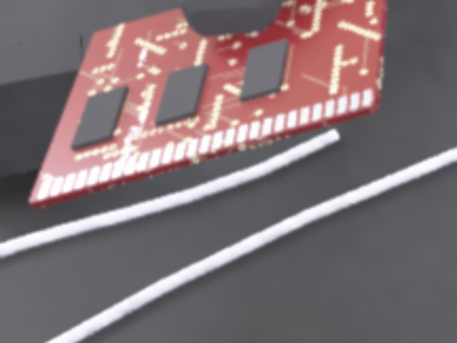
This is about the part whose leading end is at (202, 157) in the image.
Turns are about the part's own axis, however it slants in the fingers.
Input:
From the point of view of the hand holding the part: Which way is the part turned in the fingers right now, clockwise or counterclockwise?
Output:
Clockwise
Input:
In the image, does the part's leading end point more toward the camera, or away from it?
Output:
Toward
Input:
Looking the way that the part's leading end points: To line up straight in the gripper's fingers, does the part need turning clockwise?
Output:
No
